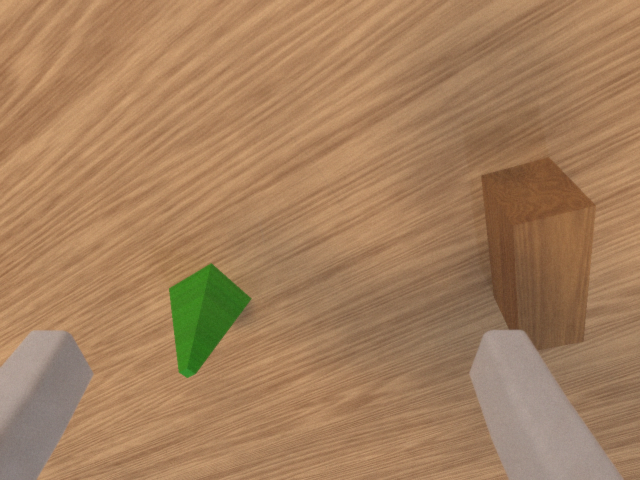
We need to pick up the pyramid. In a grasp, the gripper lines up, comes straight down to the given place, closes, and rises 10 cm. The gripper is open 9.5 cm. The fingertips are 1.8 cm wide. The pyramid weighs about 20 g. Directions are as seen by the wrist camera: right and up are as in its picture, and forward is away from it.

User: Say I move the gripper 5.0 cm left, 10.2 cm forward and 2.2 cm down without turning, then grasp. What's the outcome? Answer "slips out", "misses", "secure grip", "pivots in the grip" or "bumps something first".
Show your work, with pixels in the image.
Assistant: Open fingertips: [99, 341] and [294, 341]
Their height above the table: 3.6 cm
Way in: clear.
The fingers overlap it by 1.6 cm from their tips.
Width at the pads: 1.8 cm
Once gripped, the pads press on it about 20° from head-on.
Weight: about 20 g
Center of mass: [204, 314], 0.1 cm horizontally from the middle of where it's gripped
The pads can hold that.
Answer: secure grip

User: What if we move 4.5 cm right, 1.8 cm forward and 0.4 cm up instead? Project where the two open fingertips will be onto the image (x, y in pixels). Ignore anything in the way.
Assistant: [276, 324] and [608, 323]
